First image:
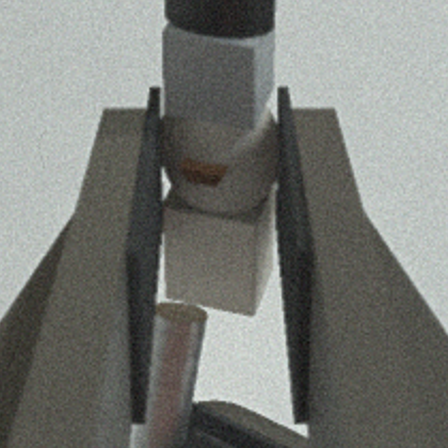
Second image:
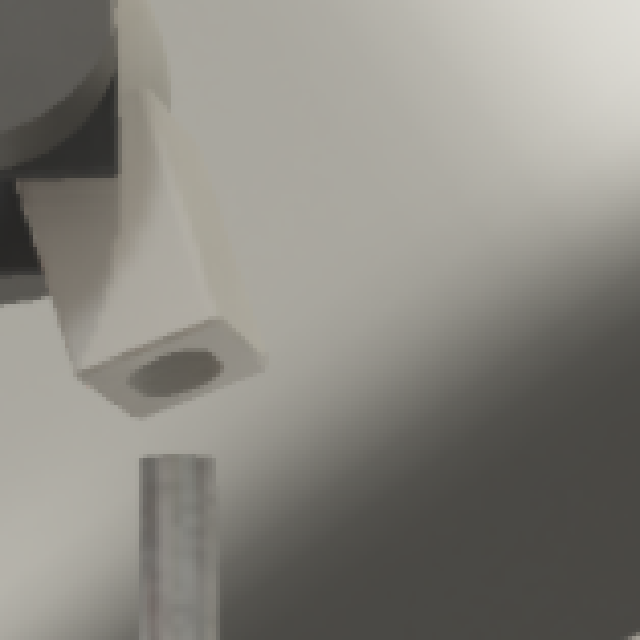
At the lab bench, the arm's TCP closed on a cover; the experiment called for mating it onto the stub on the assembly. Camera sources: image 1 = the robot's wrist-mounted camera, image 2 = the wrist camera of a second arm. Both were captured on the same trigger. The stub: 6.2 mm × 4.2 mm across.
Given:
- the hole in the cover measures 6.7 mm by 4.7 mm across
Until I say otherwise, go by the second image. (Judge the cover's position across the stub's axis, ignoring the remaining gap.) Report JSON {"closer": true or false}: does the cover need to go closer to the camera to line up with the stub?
{"closer": false}
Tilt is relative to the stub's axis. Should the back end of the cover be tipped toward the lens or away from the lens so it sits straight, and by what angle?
Toward the lens, 10°
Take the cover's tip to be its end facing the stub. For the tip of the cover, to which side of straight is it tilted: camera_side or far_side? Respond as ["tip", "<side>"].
["tip", "camera_side"]
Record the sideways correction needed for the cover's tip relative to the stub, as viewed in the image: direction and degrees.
Left, 16°
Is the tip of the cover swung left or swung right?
It's swung right.
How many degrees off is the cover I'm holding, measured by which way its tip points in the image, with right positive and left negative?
16°
